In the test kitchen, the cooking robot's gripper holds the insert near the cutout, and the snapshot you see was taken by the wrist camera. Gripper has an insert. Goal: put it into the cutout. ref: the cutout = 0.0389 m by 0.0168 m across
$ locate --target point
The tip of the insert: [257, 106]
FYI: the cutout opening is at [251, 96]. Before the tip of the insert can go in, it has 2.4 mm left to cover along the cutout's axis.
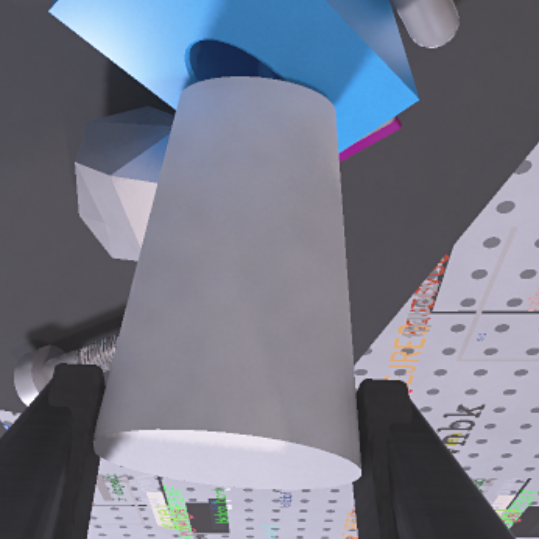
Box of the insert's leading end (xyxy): [181, 76, 334, 134]
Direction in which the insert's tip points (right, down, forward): [0.08, -0.68, 0.73]
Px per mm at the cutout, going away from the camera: 3.3
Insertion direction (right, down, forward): [0.02, -0.72, 0.70]
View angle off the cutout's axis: 36°
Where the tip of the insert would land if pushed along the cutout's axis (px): [257, 100]

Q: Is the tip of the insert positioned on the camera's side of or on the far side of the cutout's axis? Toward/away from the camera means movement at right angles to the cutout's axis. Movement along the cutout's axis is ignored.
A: Far side

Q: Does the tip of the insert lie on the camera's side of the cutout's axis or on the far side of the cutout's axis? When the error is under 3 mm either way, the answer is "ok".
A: ok

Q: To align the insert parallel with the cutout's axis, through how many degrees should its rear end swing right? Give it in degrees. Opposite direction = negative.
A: +3

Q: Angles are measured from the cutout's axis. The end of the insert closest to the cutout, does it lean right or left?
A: It leans right.

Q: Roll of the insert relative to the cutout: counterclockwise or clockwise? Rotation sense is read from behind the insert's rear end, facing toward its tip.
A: Counterclockwise

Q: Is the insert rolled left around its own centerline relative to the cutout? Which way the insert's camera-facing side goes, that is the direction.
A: Yes

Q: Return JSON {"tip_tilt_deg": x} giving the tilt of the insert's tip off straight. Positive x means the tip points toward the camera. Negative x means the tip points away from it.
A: {"tip_tilt_deg": -3}

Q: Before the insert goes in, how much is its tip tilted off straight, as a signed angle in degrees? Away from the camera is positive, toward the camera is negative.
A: +3°
